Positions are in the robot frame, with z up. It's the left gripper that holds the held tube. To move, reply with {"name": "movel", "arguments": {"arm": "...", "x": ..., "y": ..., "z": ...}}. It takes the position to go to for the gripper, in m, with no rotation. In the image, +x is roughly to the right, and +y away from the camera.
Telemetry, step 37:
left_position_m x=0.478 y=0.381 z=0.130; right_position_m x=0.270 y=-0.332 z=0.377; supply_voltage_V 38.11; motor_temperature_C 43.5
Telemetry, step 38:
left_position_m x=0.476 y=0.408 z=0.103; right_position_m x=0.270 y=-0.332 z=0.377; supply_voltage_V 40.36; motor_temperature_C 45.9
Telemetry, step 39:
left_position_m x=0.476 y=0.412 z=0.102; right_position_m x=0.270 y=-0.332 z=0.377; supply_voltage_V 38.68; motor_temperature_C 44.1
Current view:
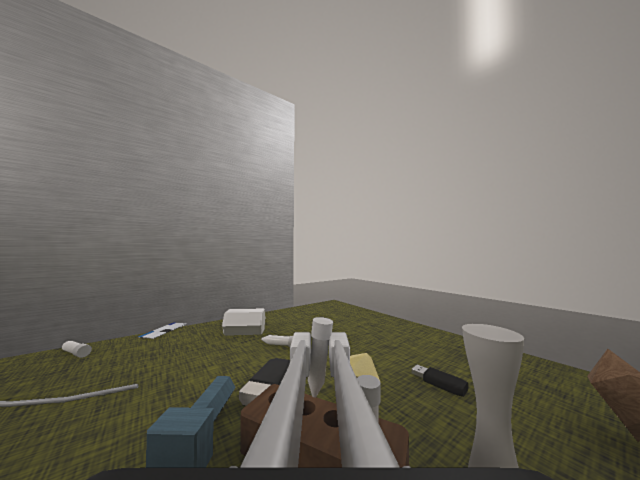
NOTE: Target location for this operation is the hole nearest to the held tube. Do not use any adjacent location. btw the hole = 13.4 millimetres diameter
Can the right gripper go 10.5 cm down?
{"name": "movel", "arguments": {"arm": "right", "x": 0.270, "y": -0.332, "z": 0.272}}
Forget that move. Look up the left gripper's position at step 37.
x=0.478 y=0.381 z=0.130
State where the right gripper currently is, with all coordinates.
x=0.270 y=-0.332 z=0.377
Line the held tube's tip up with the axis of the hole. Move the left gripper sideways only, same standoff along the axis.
{"name": "movel", "arguments": {"arm": "left", "x": 0.470, "y": 0.412, "z": 0.102}}
